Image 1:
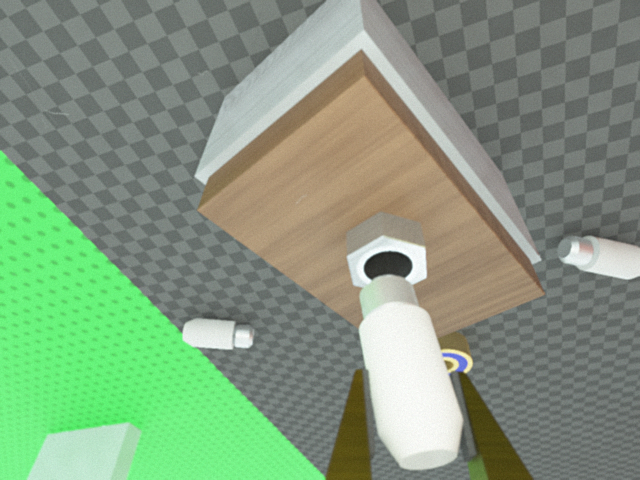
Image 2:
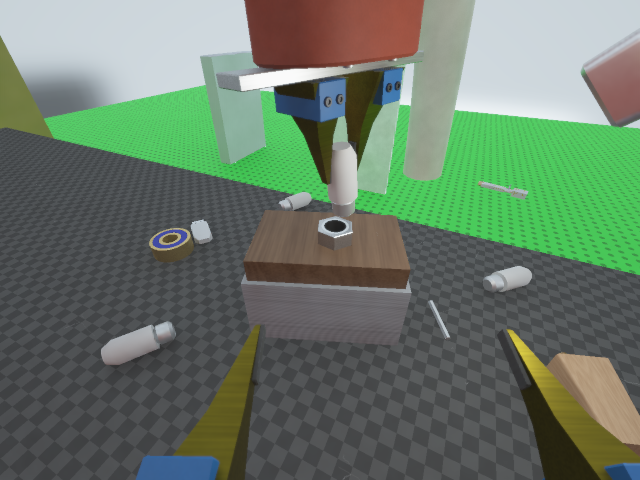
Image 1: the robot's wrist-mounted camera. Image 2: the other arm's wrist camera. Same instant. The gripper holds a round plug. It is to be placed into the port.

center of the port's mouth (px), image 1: (387, 267)
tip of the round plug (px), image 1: (384, 287)
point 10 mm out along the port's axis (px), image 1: (390, 291)
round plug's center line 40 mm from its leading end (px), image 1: (417, 418)
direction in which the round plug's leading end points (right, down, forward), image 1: [-0.09, -0.71, 0.70]
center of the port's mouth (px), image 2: (335, 226)
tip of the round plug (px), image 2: (343, 212)
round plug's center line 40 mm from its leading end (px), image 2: (340, 160)
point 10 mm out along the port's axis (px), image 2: (335, 214)
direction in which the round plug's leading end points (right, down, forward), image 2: [0.10, 0.77, 0.64]
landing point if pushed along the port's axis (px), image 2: (342, 227)
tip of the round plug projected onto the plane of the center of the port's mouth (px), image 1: (381, 256)
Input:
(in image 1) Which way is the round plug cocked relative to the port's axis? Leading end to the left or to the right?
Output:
left
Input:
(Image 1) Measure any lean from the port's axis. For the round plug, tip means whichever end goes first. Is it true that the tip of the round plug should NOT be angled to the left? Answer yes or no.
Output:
yes
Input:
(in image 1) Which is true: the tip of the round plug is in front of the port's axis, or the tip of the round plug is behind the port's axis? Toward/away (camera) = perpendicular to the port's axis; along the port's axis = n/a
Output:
in front
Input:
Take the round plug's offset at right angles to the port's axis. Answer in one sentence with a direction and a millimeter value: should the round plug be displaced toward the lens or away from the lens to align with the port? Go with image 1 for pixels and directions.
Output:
It should be displaced 6 mm away from the lens.
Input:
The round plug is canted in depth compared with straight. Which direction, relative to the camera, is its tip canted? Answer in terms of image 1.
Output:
Toward the camera
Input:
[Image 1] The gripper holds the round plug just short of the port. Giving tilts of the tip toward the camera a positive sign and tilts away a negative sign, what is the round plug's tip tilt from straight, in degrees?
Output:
+3°
